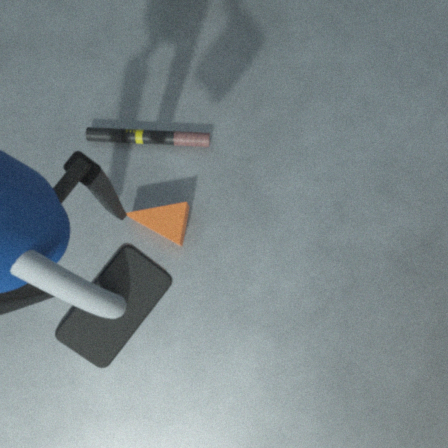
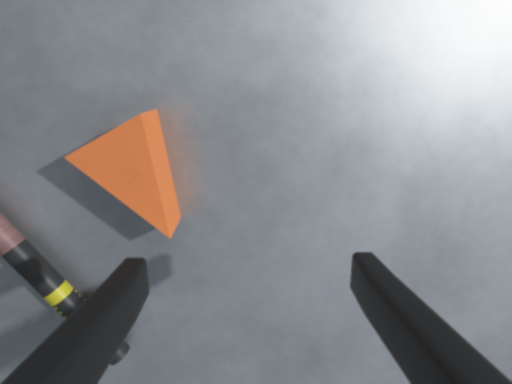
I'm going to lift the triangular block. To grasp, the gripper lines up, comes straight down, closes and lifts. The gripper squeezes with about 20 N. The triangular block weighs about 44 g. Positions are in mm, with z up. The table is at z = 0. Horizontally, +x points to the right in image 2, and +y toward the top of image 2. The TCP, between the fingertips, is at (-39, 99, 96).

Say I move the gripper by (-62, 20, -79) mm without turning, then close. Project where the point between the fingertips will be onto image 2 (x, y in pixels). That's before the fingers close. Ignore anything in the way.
(137, 172)

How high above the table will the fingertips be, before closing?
18 mm

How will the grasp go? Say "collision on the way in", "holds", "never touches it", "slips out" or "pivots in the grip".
holds
